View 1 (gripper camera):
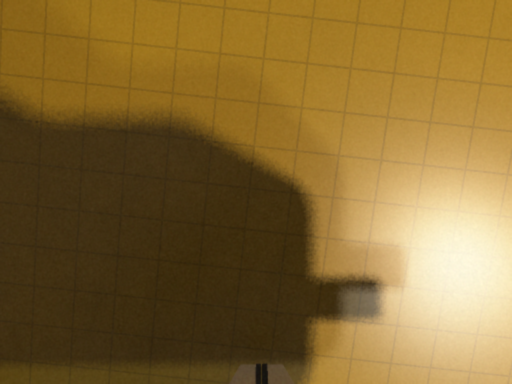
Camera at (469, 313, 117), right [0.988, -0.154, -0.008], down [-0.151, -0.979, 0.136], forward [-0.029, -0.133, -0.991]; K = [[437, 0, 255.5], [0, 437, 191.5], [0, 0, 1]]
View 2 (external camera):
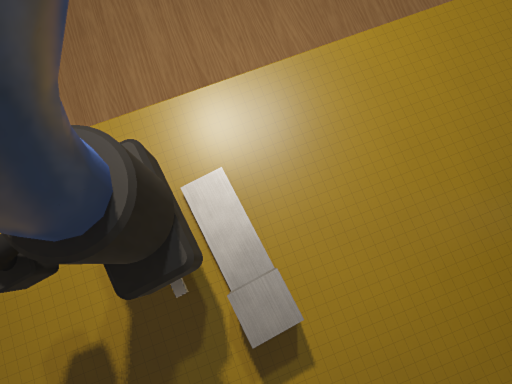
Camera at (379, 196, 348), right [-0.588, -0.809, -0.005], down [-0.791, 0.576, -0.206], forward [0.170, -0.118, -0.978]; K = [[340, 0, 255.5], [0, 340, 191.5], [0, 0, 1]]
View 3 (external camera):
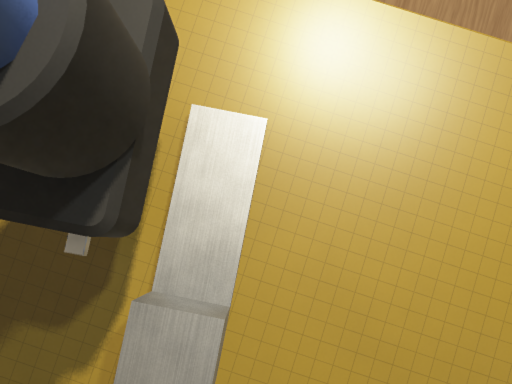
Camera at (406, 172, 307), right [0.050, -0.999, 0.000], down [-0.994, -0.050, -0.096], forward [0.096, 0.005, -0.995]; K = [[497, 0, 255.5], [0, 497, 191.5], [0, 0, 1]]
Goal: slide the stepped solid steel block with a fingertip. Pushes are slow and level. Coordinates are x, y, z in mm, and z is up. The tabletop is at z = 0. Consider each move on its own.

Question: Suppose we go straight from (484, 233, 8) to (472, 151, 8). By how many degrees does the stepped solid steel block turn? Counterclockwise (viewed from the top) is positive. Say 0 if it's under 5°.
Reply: -31

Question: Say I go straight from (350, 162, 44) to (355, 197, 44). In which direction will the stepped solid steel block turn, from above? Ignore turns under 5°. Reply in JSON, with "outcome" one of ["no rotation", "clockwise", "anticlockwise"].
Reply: {"outcome": "clockwise"}

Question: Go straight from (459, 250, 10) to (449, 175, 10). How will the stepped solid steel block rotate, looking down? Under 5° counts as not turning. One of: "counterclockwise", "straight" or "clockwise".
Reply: clockwise

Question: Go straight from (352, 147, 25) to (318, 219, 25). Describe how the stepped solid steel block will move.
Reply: It slides, and turns clockwise by about 25° (seen from above).

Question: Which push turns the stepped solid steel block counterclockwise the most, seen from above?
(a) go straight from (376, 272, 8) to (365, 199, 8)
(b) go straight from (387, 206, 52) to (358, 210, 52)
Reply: (a)

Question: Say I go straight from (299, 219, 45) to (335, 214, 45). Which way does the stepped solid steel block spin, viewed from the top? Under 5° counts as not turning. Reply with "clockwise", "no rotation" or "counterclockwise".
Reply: no rotation

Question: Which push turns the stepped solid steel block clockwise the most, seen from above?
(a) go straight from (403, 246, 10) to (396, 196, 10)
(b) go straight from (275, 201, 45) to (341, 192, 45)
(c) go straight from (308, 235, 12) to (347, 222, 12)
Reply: (a)
